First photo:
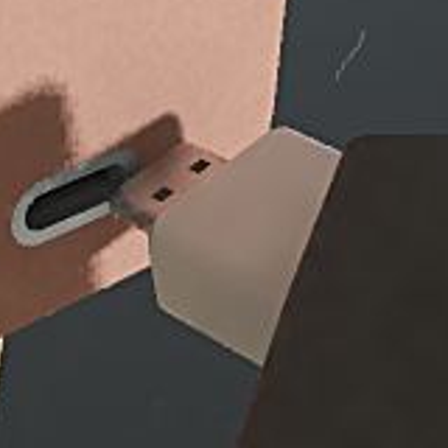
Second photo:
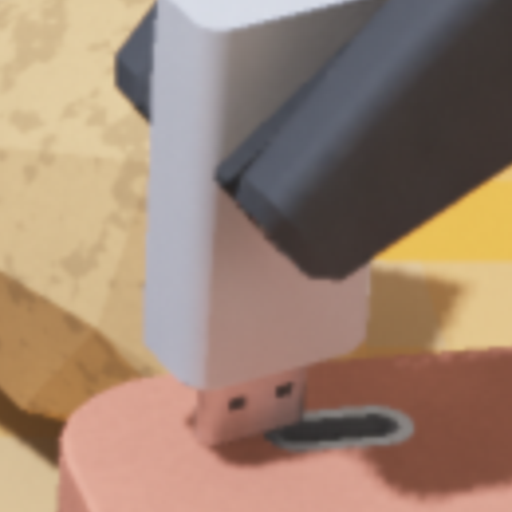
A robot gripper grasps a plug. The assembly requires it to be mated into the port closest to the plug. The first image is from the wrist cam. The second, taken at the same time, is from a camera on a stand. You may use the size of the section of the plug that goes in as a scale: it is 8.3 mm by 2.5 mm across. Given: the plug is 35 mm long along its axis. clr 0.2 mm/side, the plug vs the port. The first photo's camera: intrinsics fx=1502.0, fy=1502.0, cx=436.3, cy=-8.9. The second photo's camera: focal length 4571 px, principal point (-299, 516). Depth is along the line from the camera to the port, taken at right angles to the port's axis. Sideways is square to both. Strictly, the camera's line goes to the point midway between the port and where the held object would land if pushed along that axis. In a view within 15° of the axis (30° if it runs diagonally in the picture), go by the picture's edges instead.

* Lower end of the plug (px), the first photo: (150, 176)
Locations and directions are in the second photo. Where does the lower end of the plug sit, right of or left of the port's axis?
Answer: Left
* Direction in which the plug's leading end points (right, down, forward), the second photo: [0.03, 0.80, 0.59]
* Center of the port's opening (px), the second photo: (337, 429)
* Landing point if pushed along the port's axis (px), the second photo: (248, 431)
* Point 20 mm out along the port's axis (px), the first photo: (285, 337)
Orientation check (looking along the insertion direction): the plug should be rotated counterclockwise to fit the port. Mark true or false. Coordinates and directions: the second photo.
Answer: False
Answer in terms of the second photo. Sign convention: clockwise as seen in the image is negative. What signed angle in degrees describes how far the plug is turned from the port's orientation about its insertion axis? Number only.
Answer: 13
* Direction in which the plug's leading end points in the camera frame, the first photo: [-0.81, -0.30, 0.51]
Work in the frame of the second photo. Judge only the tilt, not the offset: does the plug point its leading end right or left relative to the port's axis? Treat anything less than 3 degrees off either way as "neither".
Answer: neither
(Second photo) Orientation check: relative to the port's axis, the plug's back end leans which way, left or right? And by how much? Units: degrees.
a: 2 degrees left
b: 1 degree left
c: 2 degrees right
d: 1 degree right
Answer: a
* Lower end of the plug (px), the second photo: (249, 426)
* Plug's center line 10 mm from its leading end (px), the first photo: (253, 230)
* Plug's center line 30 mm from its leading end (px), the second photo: (269, 52)
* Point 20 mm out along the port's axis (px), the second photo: (365, 175)
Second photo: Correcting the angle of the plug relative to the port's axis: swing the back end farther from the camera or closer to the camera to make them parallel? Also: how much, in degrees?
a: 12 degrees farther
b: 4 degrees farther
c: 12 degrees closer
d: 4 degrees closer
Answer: b
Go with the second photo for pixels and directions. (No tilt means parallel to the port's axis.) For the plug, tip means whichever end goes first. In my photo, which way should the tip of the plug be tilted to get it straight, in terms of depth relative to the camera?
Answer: Toward the camera
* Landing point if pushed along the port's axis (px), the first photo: (146, 174)
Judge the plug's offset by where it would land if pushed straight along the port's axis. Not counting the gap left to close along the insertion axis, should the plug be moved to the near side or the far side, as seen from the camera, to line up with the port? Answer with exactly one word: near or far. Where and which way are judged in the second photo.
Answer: far
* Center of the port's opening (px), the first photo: (77, 196)
